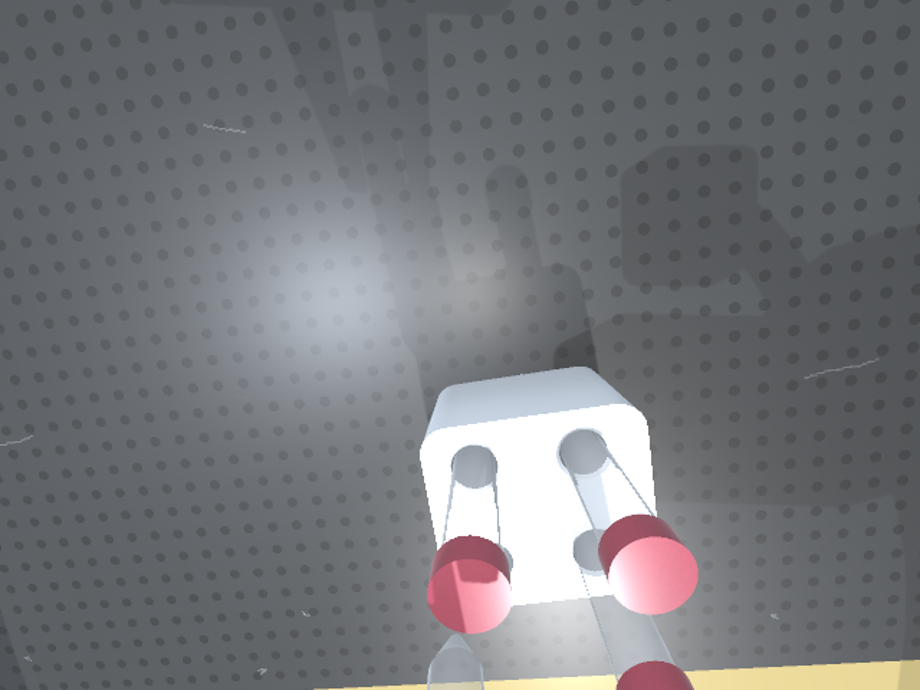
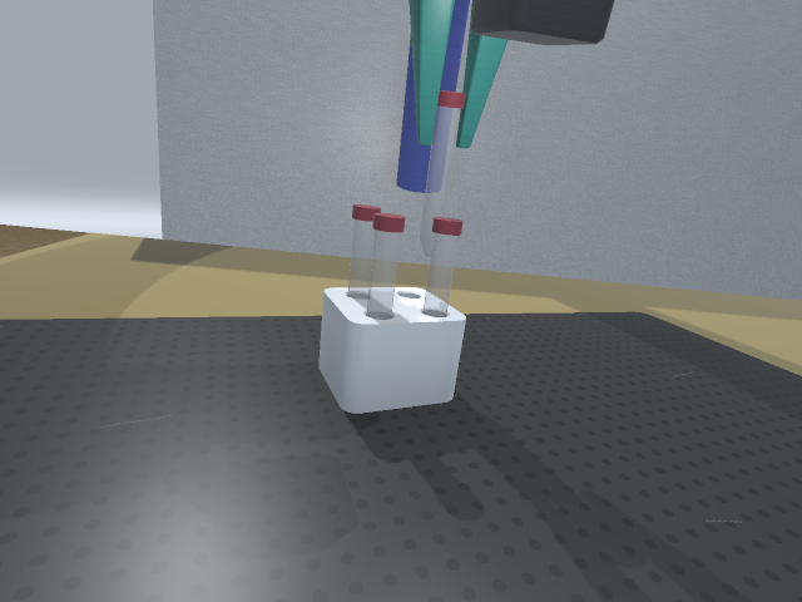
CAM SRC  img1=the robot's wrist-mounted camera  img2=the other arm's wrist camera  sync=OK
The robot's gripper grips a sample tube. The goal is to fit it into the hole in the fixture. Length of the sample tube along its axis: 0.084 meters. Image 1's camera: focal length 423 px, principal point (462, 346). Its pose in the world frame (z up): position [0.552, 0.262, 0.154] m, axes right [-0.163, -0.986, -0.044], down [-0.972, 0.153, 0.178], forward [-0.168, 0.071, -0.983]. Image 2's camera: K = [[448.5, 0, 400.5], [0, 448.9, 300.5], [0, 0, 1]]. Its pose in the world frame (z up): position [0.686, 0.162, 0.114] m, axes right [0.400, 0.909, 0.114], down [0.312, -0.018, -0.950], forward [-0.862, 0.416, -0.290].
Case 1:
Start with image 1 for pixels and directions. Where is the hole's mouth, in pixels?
(490, 565)

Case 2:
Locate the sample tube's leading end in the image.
(455, 640)

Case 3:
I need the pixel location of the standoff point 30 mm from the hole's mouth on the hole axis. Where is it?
(493, 659)

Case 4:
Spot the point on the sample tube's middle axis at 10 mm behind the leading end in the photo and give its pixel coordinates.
(455, 672)

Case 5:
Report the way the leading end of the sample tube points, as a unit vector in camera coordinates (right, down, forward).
[-0.01, -0.01, 1.00]

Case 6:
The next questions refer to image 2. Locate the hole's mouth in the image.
(409, 294)

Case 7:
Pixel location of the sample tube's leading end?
(427, 256)

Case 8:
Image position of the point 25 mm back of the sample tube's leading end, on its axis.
(433, 212)

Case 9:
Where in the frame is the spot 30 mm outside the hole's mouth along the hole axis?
(416, 241)

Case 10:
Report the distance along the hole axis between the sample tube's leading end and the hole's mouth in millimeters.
21.7 mm

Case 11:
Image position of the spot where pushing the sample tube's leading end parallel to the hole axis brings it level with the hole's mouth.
(422, 293)

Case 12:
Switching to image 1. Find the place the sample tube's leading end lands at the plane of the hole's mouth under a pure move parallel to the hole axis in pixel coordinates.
(460, 576)

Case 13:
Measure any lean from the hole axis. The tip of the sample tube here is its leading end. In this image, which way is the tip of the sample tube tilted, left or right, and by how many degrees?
Left, 3 degrees

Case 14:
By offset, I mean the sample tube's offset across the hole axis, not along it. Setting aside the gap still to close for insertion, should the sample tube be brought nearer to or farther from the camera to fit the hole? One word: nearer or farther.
nearer

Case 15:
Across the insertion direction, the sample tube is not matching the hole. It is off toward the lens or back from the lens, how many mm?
Back from the lens, 3.9 mm.

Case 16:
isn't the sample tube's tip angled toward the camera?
no

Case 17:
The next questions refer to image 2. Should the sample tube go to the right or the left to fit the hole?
It should go to the left.

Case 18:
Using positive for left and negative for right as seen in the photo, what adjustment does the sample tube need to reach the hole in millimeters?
+7.2 mm
